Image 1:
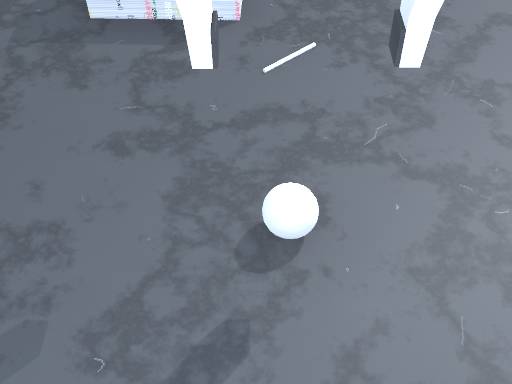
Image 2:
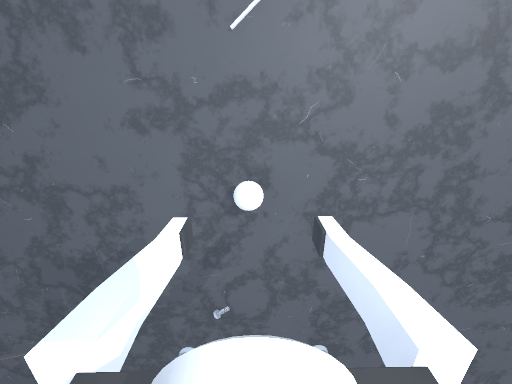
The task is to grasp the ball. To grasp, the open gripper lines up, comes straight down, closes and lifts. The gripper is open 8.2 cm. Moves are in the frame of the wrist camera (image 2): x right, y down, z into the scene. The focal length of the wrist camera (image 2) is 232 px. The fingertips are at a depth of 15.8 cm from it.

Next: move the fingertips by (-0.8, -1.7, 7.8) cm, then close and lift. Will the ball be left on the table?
Yes

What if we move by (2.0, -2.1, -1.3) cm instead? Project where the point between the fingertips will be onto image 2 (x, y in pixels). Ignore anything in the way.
(283, 197)

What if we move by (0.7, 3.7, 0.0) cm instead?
(262, 282)

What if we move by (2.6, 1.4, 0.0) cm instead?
(291, 248)
